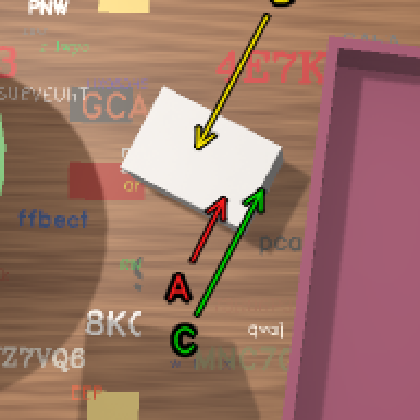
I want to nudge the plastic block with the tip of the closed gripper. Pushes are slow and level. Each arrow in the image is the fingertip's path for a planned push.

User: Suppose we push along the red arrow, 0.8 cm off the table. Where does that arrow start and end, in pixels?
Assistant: From (192, 260) to (223, 199)

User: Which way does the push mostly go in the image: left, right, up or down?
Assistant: up

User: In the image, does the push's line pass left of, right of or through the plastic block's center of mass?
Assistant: Right of it

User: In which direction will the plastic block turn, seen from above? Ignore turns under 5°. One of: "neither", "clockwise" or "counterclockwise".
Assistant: counterclockwise
